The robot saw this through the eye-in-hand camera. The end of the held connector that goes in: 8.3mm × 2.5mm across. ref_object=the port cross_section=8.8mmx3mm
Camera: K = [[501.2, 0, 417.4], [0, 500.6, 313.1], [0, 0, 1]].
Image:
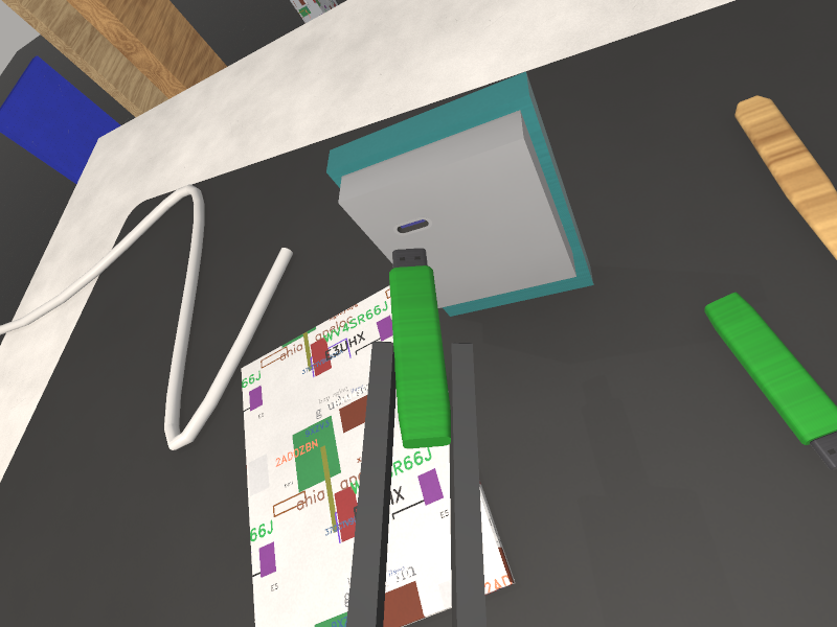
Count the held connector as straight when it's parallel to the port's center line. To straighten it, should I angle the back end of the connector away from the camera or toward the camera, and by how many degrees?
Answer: Away from the camera, 4 degrees
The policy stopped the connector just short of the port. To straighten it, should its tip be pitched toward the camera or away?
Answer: Its tip should be pitched toward the camera.
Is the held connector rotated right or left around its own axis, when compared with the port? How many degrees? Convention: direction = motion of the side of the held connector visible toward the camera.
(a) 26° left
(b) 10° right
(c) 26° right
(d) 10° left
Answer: c
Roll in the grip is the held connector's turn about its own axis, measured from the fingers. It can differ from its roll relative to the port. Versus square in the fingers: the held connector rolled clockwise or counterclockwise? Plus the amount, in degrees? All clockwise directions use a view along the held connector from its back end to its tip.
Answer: 0°
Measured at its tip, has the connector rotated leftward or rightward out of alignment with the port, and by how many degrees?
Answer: Leftward, 6°
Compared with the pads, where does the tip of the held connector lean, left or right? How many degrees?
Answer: Left, 6°
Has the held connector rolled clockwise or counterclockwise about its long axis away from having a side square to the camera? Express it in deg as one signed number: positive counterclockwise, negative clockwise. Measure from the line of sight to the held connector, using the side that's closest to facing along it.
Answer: -3
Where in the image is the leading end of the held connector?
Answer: (409, 251)
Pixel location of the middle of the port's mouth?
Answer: (412, 226)
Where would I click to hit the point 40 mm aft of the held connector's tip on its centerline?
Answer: (423, 402)
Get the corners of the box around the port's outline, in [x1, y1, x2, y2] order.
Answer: [397, 219, 428, 233]
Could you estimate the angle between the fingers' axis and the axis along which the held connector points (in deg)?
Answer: 6°
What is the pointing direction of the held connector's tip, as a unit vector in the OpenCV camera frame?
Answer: [-0.08, -0.83, 0.55]
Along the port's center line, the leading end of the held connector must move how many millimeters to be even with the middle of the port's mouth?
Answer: 9.0 mm
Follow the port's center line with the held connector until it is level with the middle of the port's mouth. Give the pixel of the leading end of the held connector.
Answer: (410, 223)
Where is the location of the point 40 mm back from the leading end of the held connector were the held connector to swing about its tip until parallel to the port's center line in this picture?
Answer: (403, 407)
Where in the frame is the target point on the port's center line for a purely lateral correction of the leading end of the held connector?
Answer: (411, 254)
